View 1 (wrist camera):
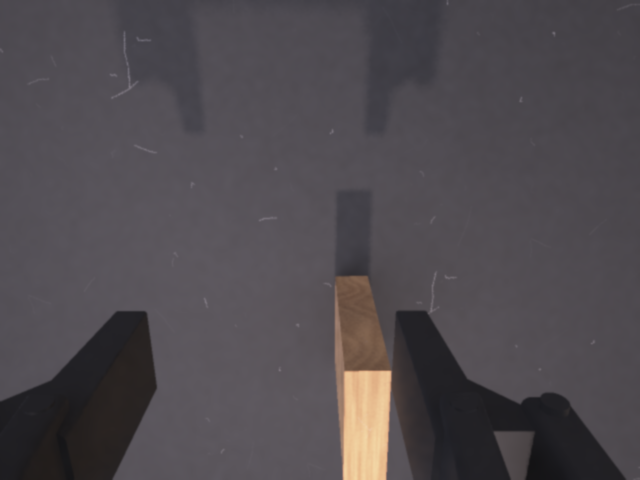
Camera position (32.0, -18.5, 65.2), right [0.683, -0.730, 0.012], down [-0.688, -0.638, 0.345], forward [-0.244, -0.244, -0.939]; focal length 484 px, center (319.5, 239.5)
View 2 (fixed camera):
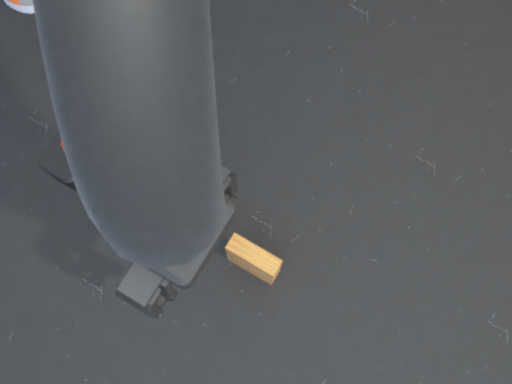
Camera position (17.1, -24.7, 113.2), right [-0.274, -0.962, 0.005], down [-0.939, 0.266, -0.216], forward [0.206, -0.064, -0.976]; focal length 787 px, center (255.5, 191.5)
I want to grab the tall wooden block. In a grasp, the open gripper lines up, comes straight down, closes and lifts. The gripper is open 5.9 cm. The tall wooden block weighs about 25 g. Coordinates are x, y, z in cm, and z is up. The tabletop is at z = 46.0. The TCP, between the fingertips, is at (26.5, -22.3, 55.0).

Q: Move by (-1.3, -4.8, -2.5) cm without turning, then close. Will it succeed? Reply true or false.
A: false
